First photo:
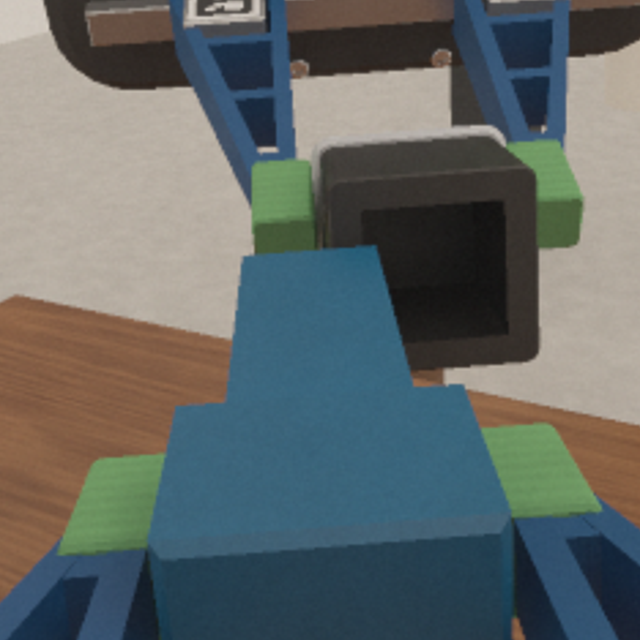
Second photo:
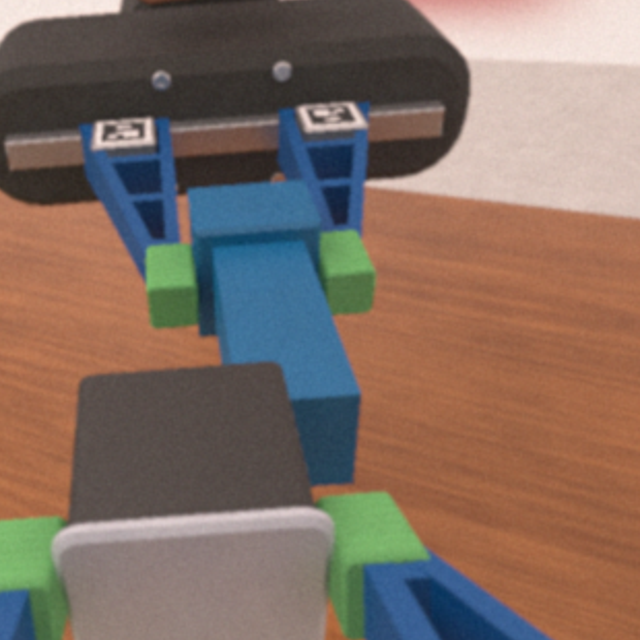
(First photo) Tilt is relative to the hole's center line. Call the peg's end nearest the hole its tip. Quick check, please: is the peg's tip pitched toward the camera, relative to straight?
Yes
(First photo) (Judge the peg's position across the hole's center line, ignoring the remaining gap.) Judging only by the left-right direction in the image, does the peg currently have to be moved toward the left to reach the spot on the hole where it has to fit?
No
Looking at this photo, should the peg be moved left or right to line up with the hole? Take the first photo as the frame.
It should be moved right.
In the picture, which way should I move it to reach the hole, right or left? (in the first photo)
right
